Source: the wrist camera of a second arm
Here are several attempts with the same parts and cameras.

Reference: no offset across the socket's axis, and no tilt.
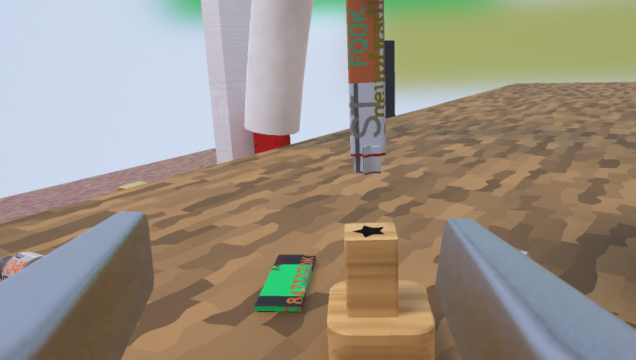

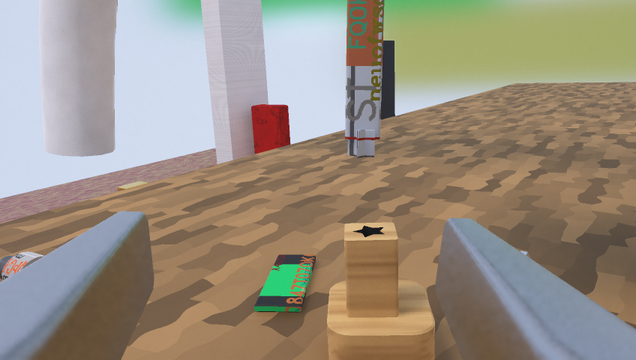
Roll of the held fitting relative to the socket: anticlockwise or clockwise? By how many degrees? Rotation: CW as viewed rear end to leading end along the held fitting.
clockwise, 0.3°
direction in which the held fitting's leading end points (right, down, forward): [0.00, 0.97, 0.23]

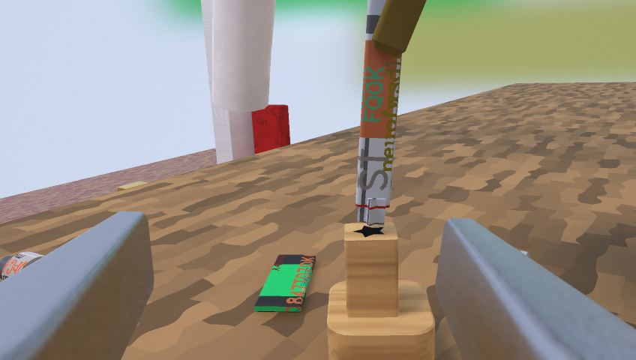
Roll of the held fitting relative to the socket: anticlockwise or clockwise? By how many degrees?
anticlockwise, 5.5°
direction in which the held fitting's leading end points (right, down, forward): [-0.04, 0.96, 0.26]

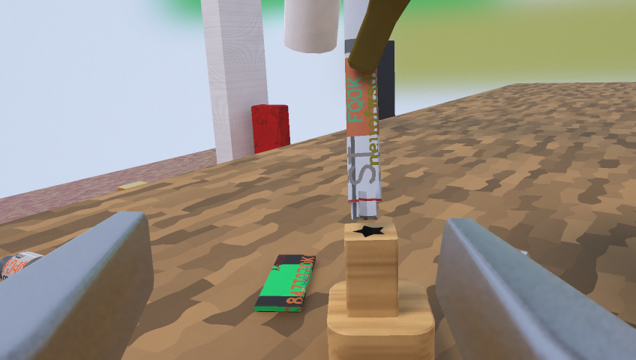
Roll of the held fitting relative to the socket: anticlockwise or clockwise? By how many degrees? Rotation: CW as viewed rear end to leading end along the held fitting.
clockwise, 6.3°
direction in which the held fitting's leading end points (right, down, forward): [0.01, 0.98, -0.21]

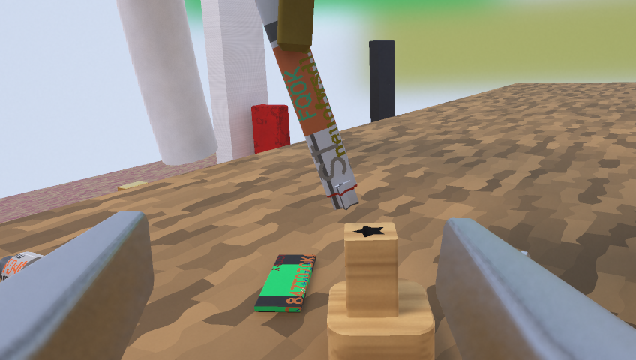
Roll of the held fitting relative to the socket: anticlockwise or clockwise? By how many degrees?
anticlockwise, 14.2°
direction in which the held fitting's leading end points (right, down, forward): [0.33, 0.89, 0.32]

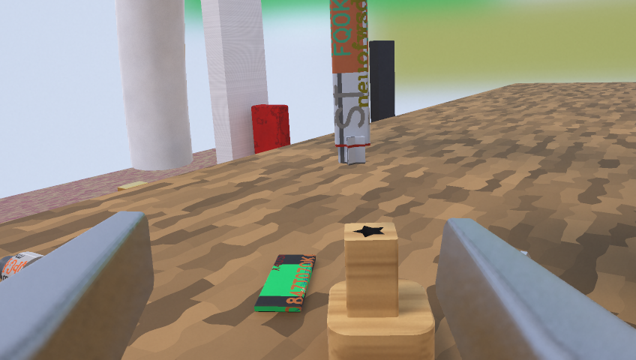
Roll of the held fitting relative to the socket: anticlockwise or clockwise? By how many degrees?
anticlockwise, 0.1°
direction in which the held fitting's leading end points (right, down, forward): [0.05, 0.97, 0.24]

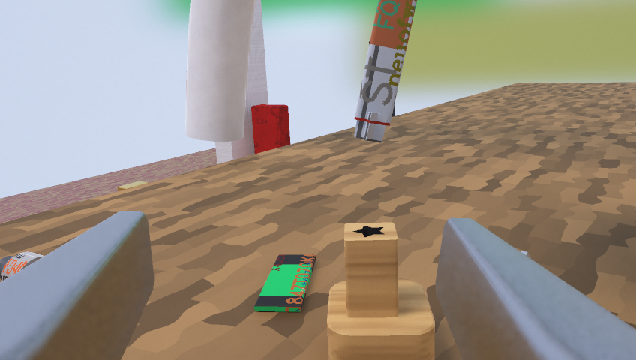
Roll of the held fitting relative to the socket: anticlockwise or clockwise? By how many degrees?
anticlockwise, 6.5°
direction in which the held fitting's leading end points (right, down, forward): [-0.18, 0.96, 0.22]
